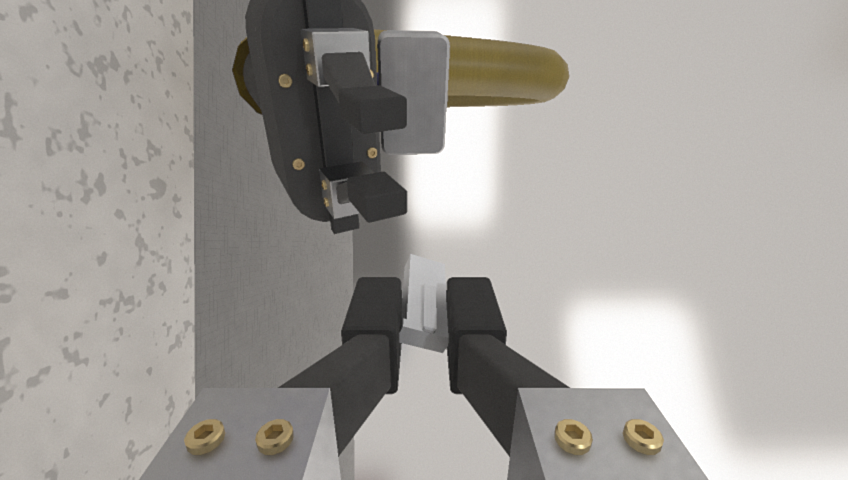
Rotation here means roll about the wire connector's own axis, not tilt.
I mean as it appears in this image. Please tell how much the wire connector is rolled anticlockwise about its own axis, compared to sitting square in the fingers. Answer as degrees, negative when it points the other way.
-21
